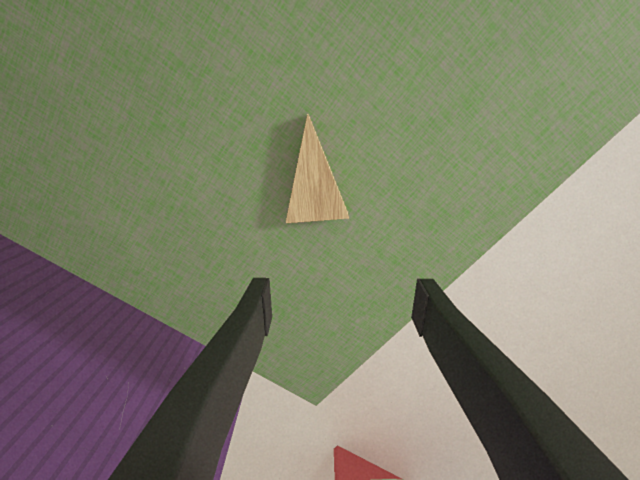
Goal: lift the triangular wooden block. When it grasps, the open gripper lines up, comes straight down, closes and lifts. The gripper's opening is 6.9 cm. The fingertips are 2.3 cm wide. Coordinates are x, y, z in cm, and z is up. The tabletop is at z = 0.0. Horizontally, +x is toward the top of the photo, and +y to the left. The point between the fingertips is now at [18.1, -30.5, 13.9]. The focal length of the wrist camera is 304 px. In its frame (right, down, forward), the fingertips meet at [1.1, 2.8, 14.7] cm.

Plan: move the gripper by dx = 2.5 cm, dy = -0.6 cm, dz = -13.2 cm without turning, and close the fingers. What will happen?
A finger hits the triangular wooden block on the way in.

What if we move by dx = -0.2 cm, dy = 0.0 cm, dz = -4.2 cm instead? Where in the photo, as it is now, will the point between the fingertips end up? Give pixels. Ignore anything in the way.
[338, 261]

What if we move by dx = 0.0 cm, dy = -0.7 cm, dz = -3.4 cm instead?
[350, 264]
